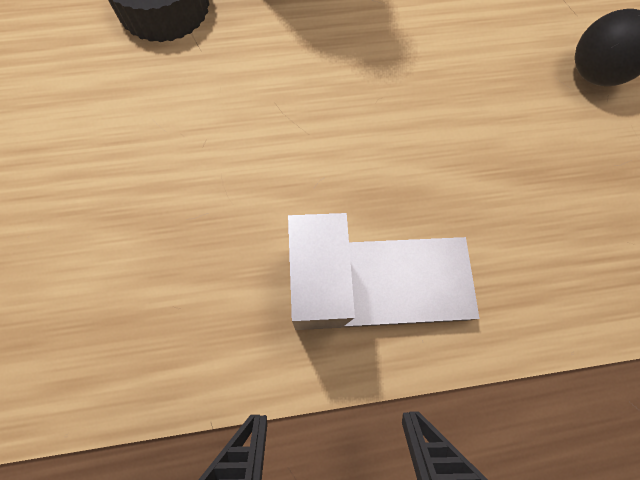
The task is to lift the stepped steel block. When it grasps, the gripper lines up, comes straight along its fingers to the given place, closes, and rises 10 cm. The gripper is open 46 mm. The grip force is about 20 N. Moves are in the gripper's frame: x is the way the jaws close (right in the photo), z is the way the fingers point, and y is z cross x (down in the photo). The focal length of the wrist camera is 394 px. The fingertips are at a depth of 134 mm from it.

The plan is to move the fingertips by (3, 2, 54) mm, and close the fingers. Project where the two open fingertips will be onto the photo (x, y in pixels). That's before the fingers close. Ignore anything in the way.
(284, 327) and (382, 326)

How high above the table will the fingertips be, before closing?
11 mm

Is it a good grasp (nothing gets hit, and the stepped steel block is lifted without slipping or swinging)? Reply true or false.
false

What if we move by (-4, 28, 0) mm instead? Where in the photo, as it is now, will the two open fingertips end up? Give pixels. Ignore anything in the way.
(258, 476) and (383, 472)

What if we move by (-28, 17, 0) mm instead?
(190, 456) and (321, 453)
